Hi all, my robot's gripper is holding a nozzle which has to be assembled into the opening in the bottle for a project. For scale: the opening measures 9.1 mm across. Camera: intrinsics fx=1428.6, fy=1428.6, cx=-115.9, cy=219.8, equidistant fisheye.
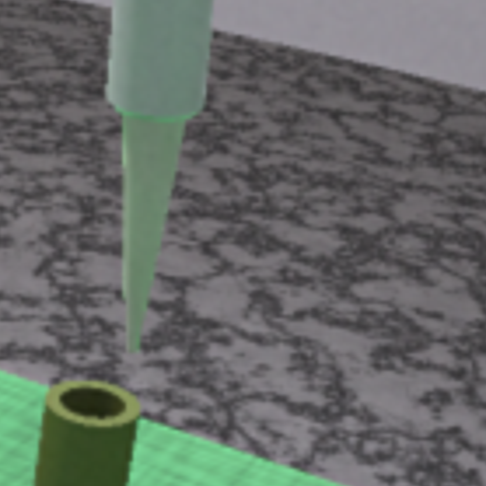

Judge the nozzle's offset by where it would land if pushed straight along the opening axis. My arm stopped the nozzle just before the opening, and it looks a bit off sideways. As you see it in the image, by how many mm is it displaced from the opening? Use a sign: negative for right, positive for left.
-4.0 mm
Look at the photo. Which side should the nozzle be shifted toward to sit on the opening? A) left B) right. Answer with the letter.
A
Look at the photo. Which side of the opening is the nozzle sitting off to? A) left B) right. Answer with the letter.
B
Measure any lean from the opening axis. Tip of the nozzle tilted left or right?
Right
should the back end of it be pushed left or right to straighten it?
right
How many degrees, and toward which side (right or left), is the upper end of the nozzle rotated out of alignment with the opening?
2° to the left
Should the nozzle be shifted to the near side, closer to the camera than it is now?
Yes
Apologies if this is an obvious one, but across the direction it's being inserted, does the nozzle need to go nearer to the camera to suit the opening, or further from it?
nearer
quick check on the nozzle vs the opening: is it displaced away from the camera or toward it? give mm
away from the camera, 2.8 mm
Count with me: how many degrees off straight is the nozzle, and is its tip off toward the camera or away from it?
4 degrees, away from the camera.
